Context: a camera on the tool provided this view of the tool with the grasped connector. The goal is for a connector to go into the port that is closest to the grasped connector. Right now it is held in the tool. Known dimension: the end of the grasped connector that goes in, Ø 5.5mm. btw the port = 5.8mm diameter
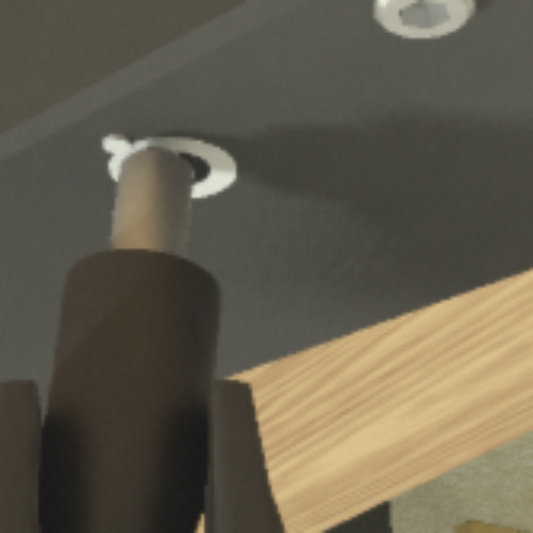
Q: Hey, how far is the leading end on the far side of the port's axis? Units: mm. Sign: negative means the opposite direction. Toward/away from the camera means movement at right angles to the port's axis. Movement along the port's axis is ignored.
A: -3.4
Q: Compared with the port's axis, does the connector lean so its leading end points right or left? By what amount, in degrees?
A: 3 degrees right
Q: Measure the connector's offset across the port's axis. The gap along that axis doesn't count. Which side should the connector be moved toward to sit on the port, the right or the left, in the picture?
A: right
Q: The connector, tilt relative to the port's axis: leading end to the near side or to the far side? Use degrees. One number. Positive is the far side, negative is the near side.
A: 5
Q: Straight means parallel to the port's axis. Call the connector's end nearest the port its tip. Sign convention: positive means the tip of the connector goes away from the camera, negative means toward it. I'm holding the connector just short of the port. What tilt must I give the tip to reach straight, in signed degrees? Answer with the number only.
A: -5
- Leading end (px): (157, 161)
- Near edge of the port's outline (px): (173, 150)
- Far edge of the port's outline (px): (172, 187)
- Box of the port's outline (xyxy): [135, 150, 210, 187]
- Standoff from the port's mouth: 1.3 mm
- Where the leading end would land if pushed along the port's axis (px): (158, 146)
